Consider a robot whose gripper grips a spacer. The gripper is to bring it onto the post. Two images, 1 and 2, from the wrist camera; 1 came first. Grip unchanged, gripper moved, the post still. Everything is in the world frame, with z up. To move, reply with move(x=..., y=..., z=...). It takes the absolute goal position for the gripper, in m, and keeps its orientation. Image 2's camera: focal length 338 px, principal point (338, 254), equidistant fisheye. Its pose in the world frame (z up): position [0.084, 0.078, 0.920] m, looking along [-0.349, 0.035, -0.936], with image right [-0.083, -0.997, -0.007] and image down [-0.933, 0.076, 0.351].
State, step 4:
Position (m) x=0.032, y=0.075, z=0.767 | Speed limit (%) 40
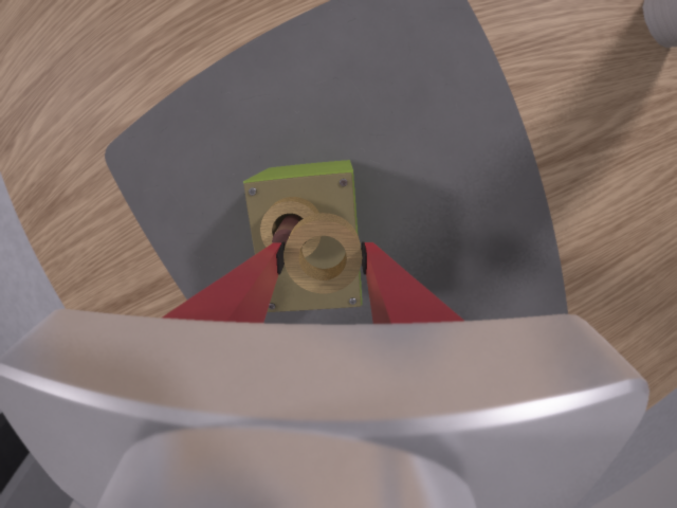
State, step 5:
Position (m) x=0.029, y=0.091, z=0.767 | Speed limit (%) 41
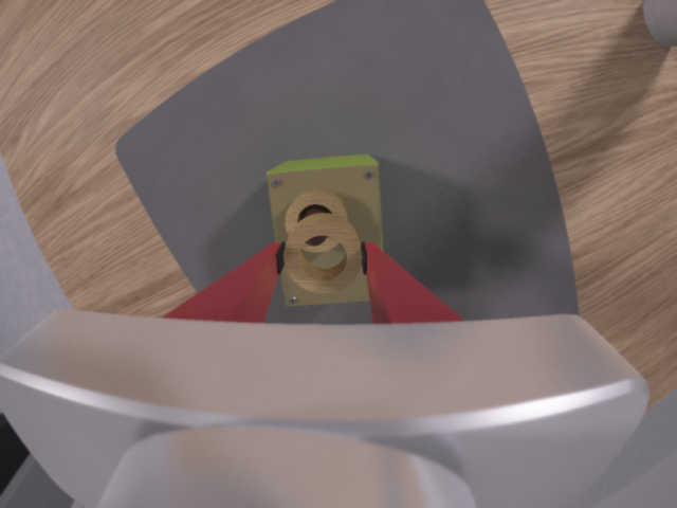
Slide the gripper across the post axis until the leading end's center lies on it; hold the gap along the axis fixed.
move(x=0.034, y=0.097, z=0.767)

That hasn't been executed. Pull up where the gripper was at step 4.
x=0.032, y=0.075, z=0.767
